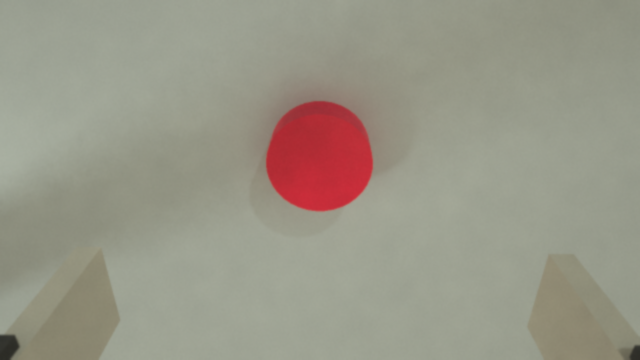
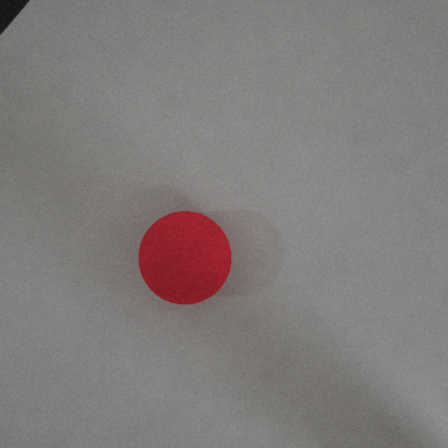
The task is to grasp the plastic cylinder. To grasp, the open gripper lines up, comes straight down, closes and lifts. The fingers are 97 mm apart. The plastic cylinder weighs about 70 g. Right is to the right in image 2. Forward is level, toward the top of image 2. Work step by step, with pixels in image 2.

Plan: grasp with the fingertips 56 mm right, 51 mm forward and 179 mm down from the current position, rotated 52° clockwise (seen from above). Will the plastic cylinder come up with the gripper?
Open fingertips: (176, 270) and (233, 151)
Their height above the table: 6 mm
Way in: a finger hits the plastic cylinder at (156, 272).
Answer: No
